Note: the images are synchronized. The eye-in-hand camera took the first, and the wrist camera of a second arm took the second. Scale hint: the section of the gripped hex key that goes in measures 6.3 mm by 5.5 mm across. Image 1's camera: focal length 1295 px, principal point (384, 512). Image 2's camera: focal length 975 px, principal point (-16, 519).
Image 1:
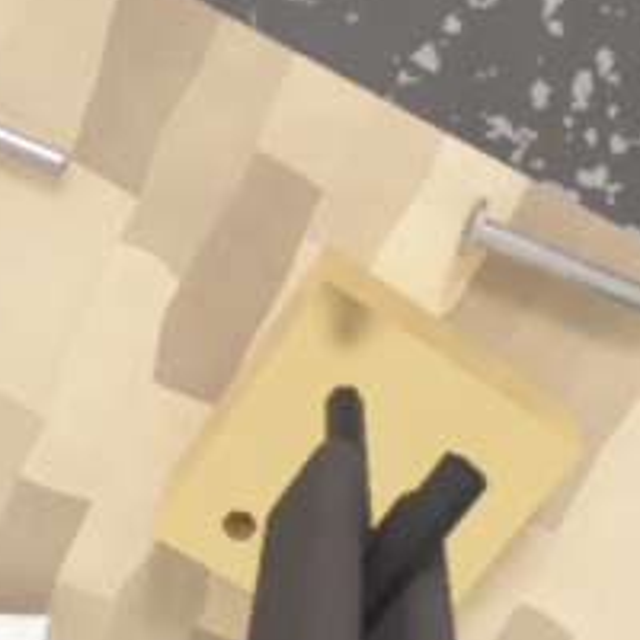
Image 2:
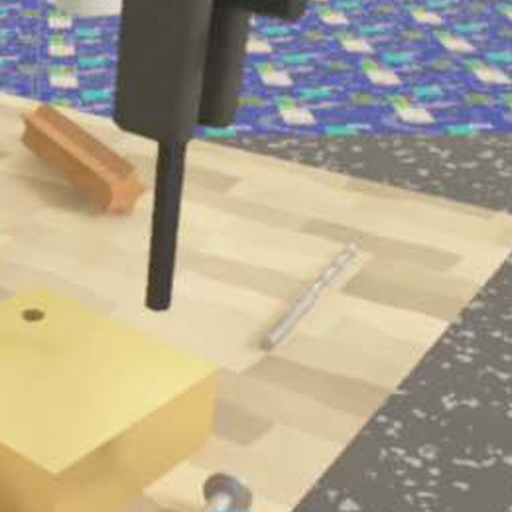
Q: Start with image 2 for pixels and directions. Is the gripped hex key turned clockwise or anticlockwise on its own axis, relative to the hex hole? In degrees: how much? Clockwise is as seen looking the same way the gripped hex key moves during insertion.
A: 0 degrees
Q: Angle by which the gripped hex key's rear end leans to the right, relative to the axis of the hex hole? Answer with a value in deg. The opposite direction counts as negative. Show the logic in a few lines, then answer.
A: Leading end at (157, 306)
30 mm back along its center line: (169, 173)
If it were straight, that would be at (172, 172)
The difference has a component of 2.3 px to the left
At about 5.06 px/mm, that's 2.3 / 5.06 = 0.5 mm
Its rear end leans asin(0.5 / 30) = 1° that way, so its leading end points to the right
=> -1
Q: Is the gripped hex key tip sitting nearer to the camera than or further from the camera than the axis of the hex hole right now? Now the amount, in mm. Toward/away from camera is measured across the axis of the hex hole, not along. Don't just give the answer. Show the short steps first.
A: Image 2: leading end at (157, 306), hex hole at (32, 315)
Image 1: leading end at (344, 400), hex hole at (239, 525)
Let g be the gap along the axis, d the offset away from image 2's camera, and s the offset to the right in image 2
s ≈ 29.2 mm
In image 2 it looks 2.0 mm out along the axis: 0.87 g + 0.49 d - 0.03 s = 2.0
In image 1 it looks 13.4 mm across the axis (right is positive): -0.96 d - 0.28 s = 13.4
Solving: g = 16.0 mm, d = -22.5 mm
=> Nearer, 22.5 mm
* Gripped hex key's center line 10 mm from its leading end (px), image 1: (345, 425)
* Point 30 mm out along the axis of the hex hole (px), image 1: (225, 610)
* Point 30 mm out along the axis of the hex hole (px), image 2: (33, 199)
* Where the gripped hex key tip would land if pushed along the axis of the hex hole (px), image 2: (151, 368)
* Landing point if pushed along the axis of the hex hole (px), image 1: (345, 365)
